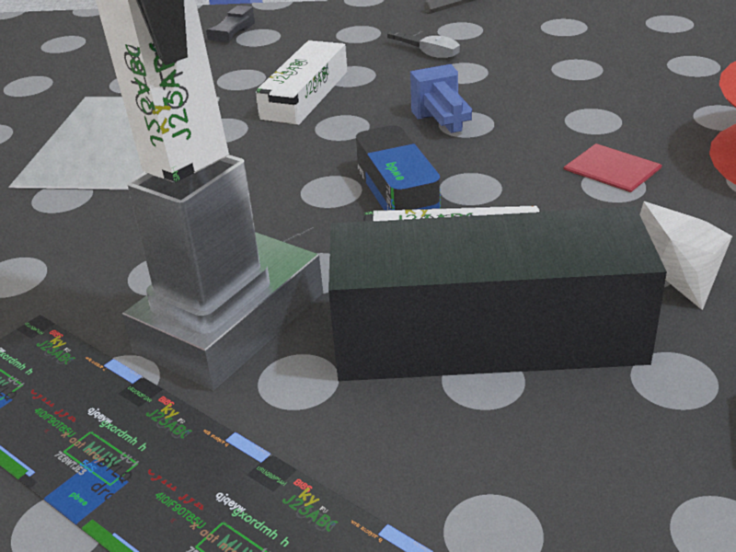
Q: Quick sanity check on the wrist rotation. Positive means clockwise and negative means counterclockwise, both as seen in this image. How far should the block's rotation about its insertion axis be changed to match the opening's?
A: -7°
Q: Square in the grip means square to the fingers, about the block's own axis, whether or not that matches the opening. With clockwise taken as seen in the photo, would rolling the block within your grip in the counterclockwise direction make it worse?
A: Yes
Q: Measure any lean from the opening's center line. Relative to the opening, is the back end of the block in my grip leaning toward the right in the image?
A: No
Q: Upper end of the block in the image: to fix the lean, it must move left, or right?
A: right
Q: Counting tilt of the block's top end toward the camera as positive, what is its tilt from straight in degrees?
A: -5°
